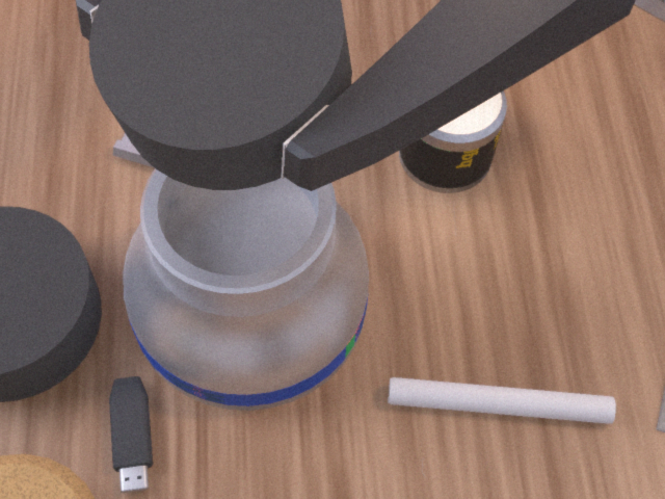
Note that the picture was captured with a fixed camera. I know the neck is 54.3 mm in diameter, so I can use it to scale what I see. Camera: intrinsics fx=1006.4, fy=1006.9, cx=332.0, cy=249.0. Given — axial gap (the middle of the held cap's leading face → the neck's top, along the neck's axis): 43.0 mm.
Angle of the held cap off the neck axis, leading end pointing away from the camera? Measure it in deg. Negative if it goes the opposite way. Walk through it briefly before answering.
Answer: Leading end at [234, 82]
20 mm back along its center line: [217, 37]
If it were straight, that would be at [228, 26]
The difference has a component of 9.1 px nearer to the camera
At about 3.42 px/mm, that's 9.1 / 3.42 = 2.7 mm
Its top leans asin(2.7 / 20) = 8° that way, so its leading end points further from the camera
So: 8

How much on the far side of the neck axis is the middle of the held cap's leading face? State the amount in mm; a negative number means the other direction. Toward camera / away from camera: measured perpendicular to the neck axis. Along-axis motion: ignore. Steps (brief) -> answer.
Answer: Leading end at [234, 82], neck at [238, 204]
Gap along the axis ≈ 43.0 mm
Pushed straight on, it lands at [244, 178]
Its miss has a component of 25.0 px further from the camera
Scale that way ≈ 3.04 px/mm
Offset = 25.0 / 3.04 = 8.2 mm
So: 8.2

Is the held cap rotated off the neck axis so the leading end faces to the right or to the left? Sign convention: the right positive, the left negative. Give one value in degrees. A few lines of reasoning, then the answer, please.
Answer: Leading end at [234, 82]
20 mm back along its center line: [217, 37]
If it were straight, that would be at [228, 26]
The difference has a component of 12.3 px to the left
At about 4.46 px/mm, that's 12.3 / 4.46 = 2.8 mm
Its top leans asin(2.8 / 20) = 8° that way, so its leading end points to the right
So: 8

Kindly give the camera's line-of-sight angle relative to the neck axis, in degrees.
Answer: 32

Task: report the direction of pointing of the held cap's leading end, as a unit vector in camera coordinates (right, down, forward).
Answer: [0.10, 0.34, 0.93]

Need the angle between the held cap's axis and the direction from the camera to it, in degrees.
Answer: 32

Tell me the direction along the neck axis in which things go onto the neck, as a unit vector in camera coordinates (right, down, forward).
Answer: [-0.02, 0.48, 0.88]

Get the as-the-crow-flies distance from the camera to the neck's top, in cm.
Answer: 28.0 cm
